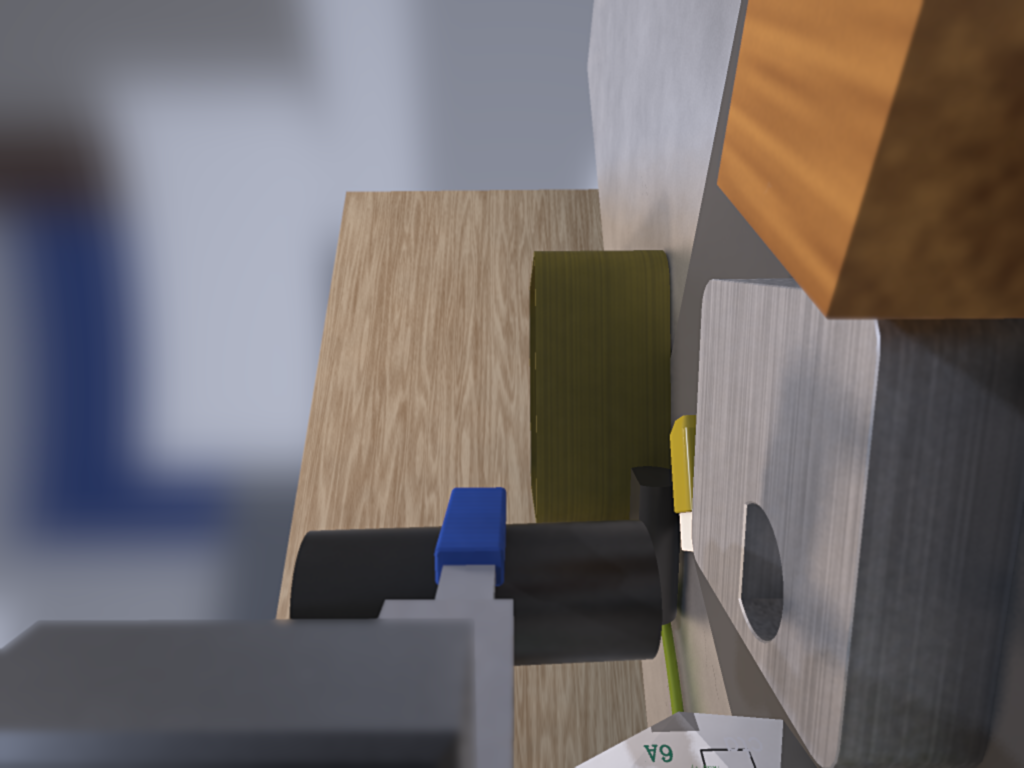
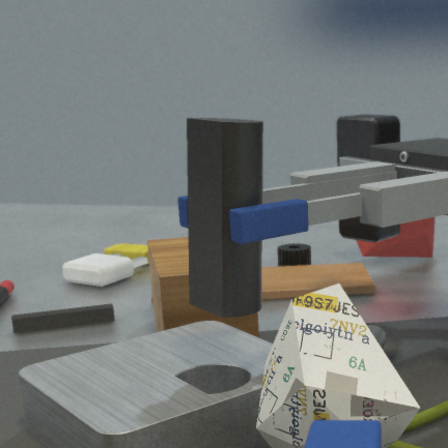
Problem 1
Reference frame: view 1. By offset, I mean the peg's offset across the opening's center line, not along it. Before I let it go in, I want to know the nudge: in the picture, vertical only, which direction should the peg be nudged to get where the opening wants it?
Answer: Up
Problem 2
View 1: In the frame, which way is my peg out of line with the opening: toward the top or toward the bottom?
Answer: bottom
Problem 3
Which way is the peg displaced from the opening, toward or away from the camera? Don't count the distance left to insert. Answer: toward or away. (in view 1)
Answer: toward
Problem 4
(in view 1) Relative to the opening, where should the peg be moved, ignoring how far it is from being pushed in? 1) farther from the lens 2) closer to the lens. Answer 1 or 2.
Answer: 1
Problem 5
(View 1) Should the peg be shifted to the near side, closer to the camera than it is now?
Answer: No
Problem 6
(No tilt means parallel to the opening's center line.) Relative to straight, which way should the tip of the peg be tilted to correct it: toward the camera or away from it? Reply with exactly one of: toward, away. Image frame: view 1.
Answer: toward
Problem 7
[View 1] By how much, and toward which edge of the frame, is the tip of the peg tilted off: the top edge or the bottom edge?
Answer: 2° toward the top edge
